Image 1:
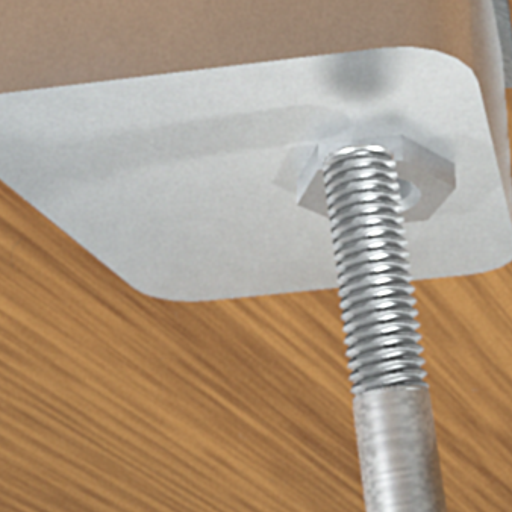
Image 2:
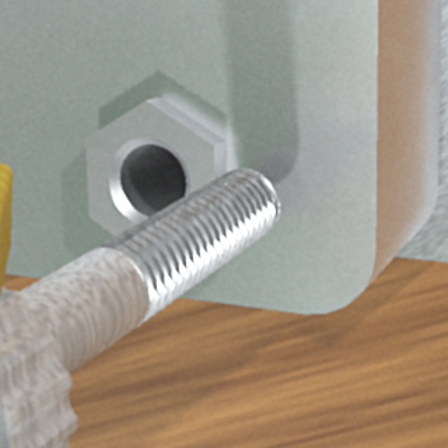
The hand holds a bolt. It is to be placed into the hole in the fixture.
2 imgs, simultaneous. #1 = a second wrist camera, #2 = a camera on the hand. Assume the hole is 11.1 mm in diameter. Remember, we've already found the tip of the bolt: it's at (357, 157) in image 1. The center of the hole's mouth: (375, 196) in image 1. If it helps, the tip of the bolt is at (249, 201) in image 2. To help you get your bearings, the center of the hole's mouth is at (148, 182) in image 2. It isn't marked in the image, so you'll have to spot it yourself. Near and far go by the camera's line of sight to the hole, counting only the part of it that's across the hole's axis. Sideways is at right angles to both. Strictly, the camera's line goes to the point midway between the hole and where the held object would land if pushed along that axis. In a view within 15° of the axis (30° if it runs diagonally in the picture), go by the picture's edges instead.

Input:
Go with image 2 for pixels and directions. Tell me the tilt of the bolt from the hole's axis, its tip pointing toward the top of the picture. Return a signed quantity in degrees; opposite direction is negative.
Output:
2

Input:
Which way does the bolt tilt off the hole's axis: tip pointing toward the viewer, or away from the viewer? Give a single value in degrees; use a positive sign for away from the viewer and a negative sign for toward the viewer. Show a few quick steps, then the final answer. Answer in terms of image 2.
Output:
If it were straight, the bolt would be seen about 26° from end-on
It's seen about 33° from end-on
Its back end leans 33 - 26 = 7° away from the viewer, so its tip points toward the viewer
Answer: -7

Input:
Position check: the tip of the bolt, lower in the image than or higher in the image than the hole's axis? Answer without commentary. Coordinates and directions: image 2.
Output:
lower

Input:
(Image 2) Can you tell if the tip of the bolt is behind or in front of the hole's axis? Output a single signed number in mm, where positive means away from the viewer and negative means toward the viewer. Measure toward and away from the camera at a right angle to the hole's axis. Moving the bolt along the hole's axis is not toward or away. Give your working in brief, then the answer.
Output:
Image 2: tip at (249, 201), hole at (148, 182)
Image 1: tip at (357, 157), hole at (375, 196)
Let g be the gap along the axis, d the offset away from image 2's camera, and s the offset downward in image 2
s ≈ 8.7 mm
In image 2 it looks -11.5 mm out along the axis: 0.5 g + 0.86 d - 0.05 s = -11.5
In image 1 it looks -5.2 mm out along the axis: 0.9 g + 0.33 d - 0.28 s = -5.2
Solving: g = 2.1 mm, d = -14.1 mm
Answer: -14.1

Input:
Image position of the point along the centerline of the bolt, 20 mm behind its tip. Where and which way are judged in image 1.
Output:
(377, 300)

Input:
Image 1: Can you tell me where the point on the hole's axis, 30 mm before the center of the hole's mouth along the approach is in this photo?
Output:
(380, 391)

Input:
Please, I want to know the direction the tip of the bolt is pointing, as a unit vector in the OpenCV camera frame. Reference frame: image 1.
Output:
[-0.16, -0.94, 0.30]

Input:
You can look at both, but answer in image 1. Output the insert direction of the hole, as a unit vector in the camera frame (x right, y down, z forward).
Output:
[-0.06, -0.92, 0.38]

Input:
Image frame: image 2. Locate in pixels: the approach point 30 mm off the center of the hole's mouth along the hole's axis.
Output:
(32, 233)

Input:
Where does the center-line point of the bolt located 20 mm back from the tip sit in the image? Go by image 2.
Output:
(172, 250)

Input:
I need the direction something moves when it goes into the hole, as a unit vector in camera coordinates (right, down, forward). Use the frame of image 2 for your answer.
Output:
[0.46, -0.17, 0.87]

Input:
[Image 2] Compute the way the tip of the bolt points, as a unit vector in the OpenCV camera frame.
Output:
[0.54, -0.25, 0.81]

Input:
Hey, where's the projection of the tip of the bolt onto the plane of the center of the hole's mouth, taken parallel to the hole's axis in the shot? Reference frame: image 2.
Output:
(254, 198)

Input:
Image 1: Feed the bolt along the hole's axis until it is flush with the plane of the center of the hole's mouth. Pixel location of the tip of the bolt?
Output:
(357, 144)

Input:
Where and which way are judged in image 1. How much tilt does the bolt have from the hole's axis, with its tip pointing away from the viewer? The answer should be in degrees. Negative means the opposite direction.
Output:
-4

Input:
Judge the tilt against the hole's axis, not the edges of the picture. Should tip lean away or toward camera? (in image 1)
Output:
away

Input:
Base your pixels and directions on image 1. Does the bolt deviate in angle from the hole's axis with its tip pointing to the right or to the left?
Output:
left
